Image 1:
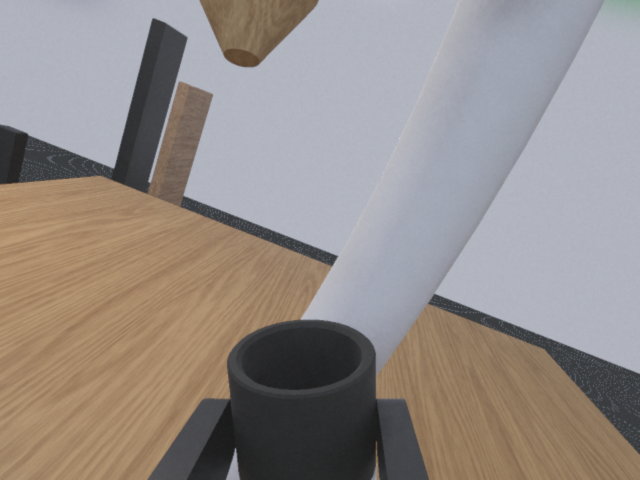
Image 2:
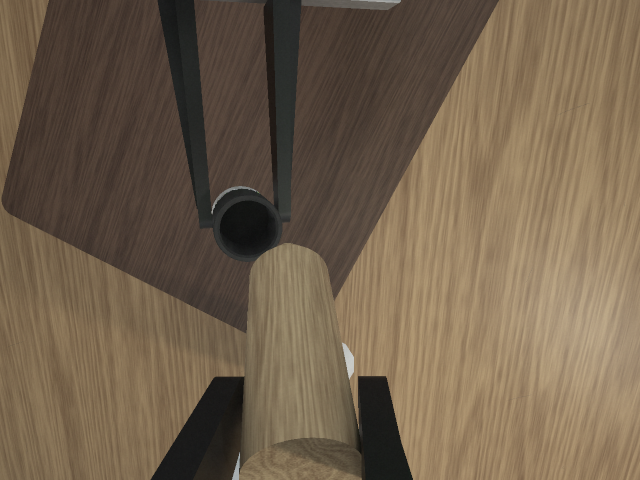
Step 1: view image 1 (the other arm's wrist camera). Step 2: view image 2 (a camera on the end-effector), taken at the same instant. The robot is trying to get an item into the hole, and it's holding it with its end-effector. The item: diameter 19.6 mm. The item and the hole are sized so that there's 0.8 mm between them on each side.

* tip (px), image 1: [241, 58]
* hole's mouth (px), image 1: [301, 351]
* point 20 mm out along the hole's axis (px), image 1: [295, 241]
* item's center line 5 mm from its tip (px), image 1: [247, 25]
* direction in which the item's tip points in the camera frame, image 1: [-0.13, 0.99, -0.09]
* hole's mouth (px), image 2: [248, 228]
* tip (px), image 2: [287, 250]
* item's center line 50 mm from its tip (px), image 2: [298, 412]
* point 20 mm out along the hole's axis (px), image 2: [254, 239]
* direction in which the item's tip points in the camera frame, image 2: [-0.10, -0.55, 0.83]
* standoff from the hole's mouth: 47.8 mm
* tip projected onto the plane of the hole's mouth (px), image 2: [264, 221]
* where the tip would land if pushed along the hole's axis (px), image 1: [265, 358]
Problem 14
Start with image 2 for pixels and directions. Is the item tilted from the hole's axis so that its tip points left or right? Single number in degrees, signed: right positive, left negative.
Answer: 8
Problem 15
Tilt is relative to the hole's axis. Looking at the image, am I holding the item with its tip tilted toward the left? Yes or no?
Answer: No
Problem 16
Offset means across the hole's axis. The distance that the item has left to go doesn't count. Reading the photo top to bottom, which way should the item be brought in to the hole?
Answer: Toward the bottom
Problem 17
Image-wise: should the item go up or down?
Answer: Down
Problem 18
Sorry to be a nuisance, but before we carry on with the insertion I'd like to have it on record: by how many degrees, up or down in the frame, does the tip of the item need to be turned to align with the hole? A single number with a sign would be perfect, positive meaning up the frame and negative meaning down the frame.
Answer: -21°
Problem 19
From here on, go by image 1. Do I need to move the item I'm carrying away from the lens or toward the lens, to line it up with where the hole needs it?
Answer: I need to move it away from the lens.
